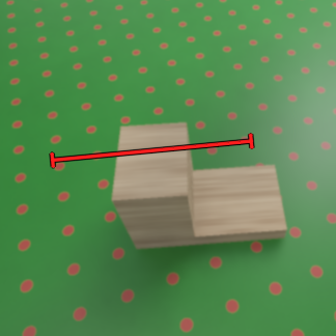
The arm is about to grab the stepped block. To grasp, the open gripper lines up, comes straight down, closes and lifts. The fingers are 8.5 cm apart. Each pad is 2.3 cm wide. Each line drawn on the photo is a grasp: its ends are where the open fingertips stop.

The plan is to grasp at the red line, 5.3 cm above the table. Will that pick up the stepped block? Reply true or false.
false
